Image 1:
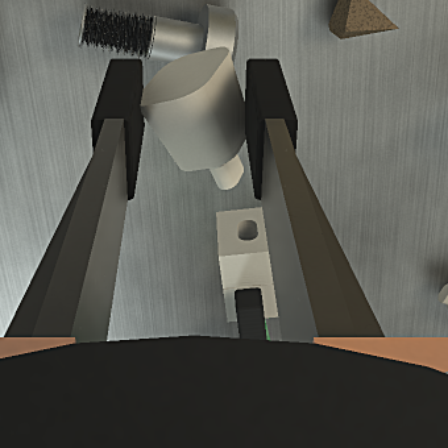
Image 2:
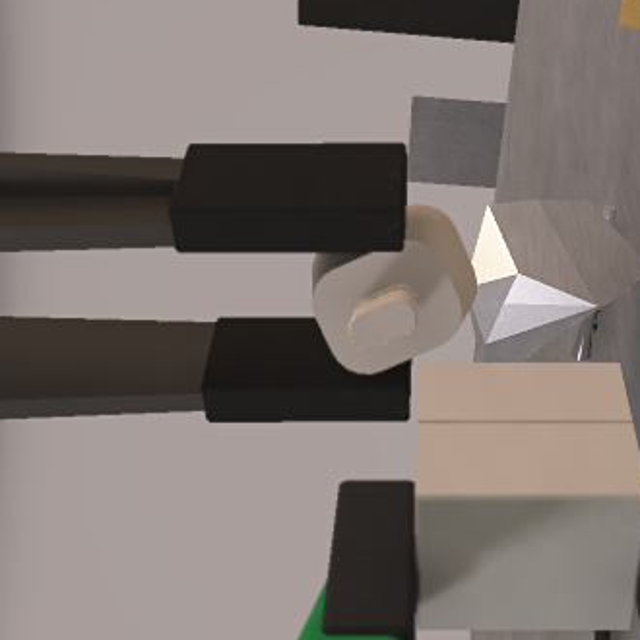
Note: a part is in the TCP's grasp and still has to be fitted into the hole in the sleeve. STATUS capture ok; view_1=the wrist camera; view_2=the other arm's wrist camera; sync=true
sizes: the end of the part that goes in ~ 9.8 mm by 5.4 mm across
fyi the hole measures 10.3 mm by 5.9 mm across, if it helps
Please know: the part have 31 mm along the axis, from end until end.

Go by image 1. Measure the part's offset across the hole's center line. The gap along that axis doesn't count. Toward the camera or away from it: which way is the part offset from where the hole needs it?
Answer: Toward
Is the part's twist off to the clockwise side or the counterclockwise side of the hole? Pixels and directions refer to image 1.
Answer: clockwise
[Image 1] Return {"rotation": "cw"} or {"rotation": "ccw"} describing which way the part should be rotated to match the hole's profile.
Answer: {"rotation": "ccw"}
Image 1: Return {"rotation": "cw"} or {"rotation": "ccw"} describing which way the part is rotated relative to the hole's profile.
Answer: {"rotation": "cw"}
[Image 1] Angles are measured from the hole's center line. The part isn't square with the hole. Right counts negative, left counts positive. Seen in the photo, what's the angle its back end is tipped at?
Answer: 16°
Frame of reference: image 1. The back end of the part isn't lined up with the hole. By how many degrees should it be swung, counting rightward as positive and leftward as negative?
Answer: +16°
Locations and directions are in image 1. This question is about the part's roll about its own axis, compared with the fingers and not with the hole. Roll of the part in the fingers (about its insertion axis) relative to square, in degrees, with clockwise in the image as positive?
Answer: 24°
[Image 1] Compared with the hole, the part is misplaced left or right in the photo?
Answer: Left
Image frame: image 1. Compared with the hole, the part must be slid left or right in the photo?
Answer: Right
